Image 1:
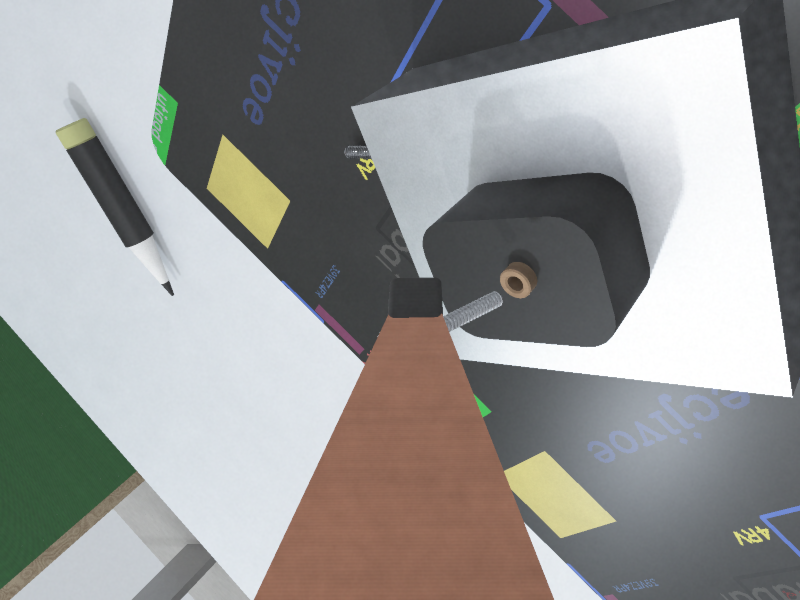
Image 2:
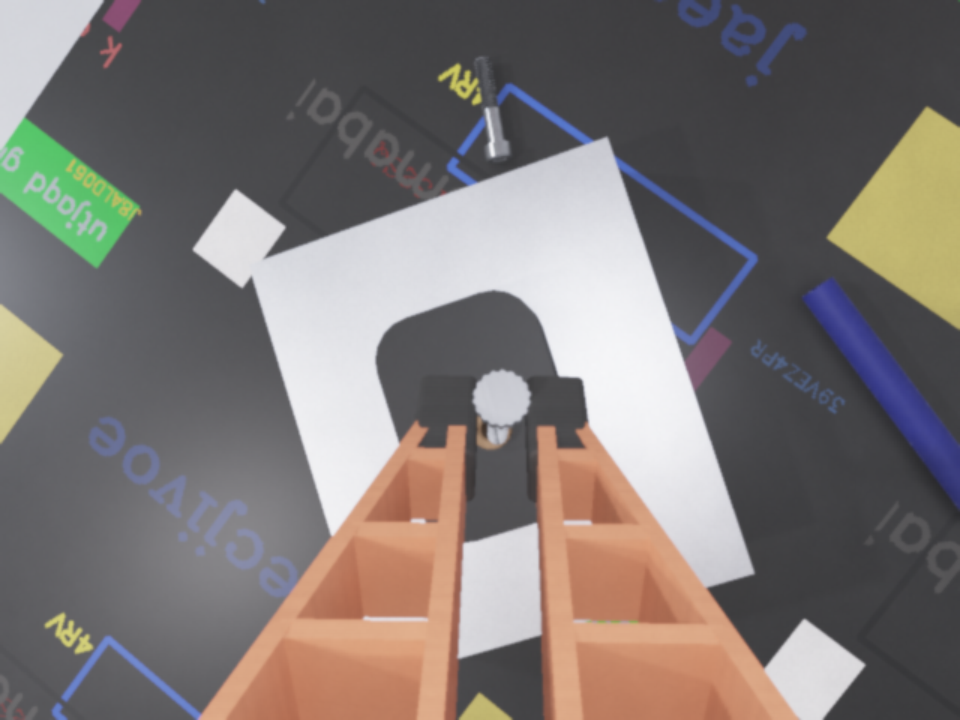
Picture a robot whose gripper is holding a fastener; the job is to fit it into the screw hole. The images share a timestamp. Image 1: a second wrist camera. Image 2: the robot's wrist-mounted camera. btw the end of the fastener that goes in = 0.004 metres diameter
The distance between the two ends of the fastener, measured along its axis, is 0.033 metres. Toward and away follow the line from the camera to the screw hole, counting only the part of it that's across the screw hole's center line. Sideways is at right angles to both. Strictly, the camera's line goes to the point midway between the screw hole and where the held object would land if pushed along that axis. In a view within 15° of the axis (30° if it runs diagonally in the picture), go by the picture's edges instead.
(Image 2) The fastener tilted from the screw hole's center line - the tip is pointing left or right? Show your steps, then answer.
Tip at (497, 435)
30 mm back along its center line: (501, 401)
If it were straight, that would be at (477, 446)
The difference has a component of 23.4 px right
At about 5.86 px/mm, that's 23.4 / 5.86 = 4.0 mm
Its tail end leans asin(4.0 / 30) = 8° that way, so its tip points left
Answer: Left
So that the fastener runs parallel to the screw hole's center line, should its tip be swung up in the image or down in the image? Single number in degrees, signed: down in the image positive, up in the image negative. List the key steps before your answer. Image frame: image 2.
Tip at (497, 435)
30 mm back along its center line: (501, 401)
If it were straight, that would be at (477, 446)
The difference has a component of 45.1 px up in the image
At about 5.91 px/mm, that's 45.1 / 5.91 = 7.6 mm
Its tail end leans asin(7.6 / 30) = 15° that way, so its tip points down in the image
Answer: -15
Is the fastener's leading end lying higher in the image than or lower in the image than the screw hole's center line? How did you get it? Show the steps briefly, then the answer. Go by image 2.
Tip at (497, 435), screw hole at (490, 429)
Gap along the axis ≈ 9.6 mm
Pushed straight in, it lands at (502, 432)
Its miss has a component of 3.0 px down in the image
Scale that way ≈ 4.67 px/mm
Offset = 3.0 / 4.67 = 0.6 mm
Answer: Lower
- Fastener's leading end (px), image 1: (497, 298)
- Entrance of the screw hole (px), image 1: (514, 284)
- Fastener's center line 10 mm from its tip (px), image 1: (467, 313)
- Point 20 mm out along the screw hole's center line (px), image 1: (473, 330)
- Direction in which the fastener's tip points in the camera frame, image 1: [0.77, -0.35, 0.53]
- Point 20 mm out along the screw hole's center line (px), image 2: (477, 435)
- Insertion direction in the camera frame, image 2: [0.13, 0.02, 0.99]
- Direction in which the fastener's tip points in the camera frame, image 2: [0.00, 0.28, 0.96]
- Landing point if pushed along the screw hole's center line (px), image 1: (516, 277)
